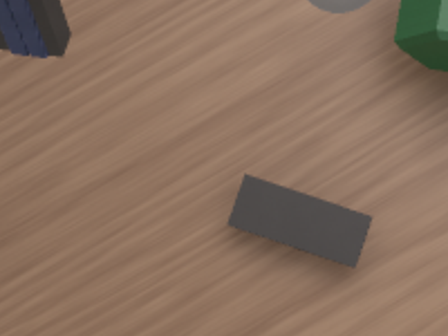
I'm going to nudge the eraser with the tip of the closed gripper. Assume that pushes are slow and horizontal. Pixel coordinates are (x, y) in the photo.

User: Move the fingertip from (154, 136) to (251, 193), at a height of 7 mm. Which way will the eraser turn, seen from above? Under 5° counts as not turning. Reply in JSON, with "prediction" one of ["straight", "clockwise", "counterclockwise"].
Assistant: {"prediction": "straight"}
